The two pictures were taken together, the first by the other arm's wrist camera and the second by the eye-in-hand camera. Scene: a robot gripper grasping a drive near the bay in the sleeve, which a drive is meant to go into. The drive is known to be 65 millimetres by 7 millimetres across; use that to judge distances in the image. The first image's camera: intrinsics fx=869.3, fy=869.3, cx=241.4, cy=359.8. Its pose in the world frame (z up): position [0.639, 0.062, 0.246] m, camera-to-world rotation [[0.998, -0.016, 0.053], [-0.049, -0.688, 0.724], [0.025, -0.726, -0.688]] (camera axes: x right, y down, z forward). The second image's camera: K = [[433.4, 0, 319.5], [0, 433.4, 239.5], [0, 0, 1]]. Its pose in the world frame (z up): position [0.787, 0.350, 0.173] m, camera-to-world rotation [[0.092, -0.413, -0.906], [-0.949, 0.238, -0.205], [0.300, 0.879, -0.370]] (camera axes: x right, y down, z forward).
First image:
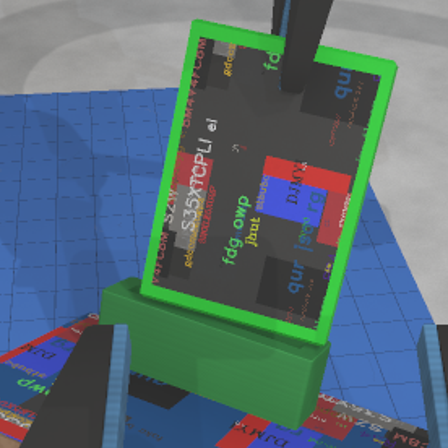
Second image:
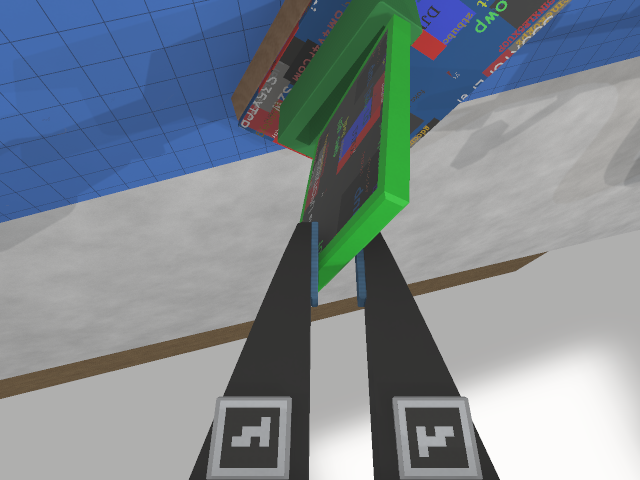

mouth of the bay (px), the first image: [215, 315]
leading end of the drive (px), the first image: [232, 319]
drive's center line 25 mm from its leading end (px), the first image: [248, 247]
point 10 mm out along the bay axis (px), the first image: [220, 288]
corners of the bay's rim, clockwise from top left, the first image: [127, 290], [138, 284], [308, 341], [300, 348]
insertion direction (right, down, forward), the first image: [-0.18, 0.89, 0.41]
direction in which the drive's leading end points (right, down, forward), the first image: [-0.22, 0.94, 0.28]
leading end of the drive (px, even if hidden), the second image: [357, 87]
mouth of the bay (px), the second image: [341, 93]
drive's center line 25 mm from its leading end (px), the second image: [352, 124]
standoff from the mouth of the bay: 2 mm
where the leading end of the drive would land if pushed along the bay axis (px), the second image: [357, 84]
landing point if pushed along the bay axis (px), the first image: [231, 324]
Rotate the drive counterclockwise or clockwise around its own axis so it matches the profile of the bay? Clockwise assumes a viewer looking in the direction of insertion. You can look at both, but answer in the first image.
clockwise
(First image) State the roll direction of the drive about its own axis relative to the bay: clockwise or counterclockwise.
counterclockwise
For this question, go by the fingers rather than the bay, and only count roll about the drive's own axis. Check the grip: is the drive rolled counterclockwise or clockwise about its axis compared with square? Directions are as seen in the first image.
clockwise
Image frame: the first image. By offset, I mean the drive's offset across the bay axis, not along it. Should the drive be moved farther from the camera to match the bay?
Yes
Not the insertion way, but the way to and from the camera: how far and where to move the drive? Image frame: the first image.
6 mm farther from the camera
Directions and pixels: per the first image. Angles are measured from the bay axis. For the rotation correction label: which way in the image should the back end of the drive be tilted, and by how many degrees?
Left, 2.0°
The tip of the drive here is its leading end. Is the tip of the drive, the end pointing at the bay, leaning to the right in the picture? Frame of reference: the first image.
No
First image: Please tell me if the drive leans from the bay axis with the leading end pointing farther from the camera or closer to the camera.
closer
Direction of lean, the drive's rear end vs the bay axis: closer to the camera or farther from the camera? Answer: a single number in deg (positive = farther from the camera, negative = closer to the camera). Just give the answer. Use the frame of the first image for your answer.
8.1
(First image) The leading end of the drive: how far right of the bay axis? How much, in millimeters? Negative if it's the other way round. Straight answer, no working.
6
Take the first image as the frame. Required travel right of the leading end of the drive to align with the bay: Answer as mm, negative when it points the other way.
-6
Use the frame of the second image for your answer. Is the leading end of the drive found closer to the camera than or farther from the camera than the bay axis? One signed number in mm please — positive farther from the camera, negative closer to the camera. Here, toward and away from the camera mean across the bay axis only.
-4
